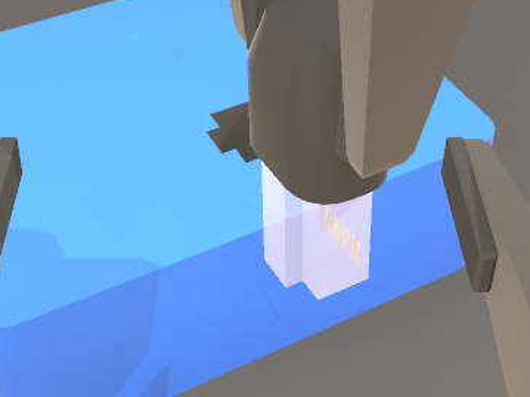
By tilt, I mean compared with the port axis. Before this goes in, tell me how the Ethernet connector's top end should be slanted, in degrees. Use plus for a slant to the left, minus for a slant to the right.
-2°

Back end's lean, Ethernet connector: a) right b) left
b

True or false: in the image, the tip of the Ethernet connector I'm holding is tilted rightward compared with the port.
True

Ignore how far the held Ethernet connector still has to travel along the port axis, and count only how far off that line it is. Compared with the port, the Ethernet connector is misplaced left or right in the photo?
Right

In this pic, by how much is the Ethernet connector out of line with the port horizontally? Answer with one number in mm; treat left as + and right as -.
-9 mm

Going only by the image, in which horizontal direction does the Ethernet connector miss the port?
Rightward

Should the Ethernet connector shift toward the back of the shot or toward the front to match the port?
Toward the back

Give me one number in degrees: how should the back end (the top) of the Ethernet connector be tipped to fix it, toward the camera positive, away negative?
+4°
